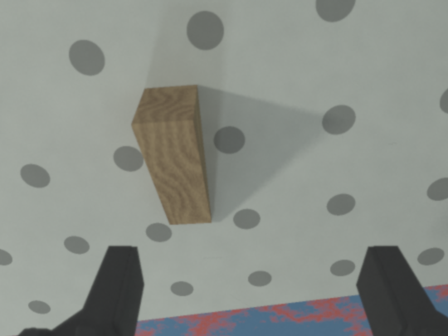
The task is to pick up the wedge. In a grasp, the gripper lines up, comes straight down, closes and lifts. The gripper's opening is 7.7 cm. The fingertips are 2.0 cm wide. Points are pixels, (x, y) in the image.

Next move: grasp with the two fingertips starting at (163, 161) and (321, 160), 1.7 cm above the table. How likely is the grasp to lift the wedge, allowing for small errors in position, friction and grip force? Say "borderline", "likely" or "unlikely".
unlikely
